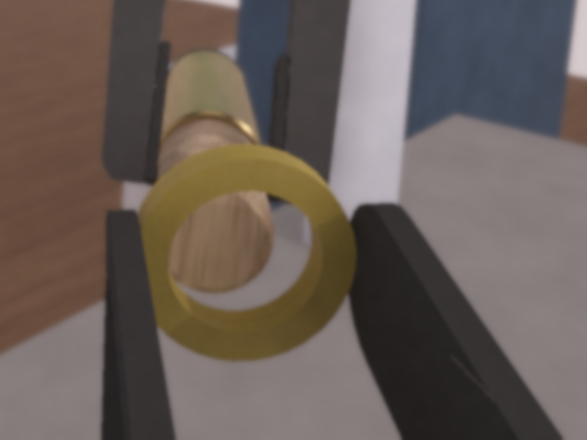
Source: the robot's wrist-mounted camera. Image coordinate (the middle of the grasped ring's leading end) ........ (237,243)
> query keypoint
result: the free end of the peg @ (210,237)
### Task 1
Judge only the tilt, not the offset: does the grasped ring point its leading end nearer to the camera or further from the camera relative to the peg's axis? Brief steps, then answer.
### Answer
If it were straight, the grasped ring would be seen about 20° from end-on
It's seen about 30° from end-on
Its tail end leans 30 - 20 = 10° further from the camera, so its leading end points nearer to the camera
So: nearer
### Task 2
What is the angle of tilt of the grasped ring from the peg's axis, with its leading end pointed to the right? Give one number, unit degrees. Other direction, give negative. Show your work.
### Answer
Leading end at (237,243)
10 mm back along its center line: (254,285)
If it were straight, that would be at (240,273)
The difference has a component of 12.7 px to the right
At about 8.62 px/mm, that's 12.7 / 8.62 = 1.5 mm
Its tail end leans asin(1.5 / 10) = 9° that way, so its leading end points to the left
So: -9
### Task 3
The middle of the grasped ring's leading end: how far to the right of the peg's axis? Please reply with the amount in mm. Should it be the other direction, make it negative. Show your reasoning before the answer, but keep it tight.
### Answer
Leading end at (237,243), peg at (210,237)
Gap along the axis ≈ 3.0 mm
Pushed straight on, it lands at (236,235)
Its miss has a component of 25.3 px to the right
Scale that way ≈ 7.66 px/mm
Offset = 25.3 / 7.66 = 3.3 mm
So: 3.3
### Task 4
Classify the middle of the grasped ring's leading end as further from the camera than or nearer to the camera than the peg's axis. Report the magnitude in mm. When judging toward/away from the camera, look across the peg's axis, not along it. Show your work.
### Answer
Leading end at (237,243), peg at (210,237)
Gap along the axis ≈ 3.0 mm
Pushed straight on, it lands at (236,235)
Its miss has a component of 1.4 px nearer to the camera
Scale that way ≈ 7.4 px/mm
Offset = 1.4 / 7.4 = 0.2 mm
So: 0.2 mm nearer
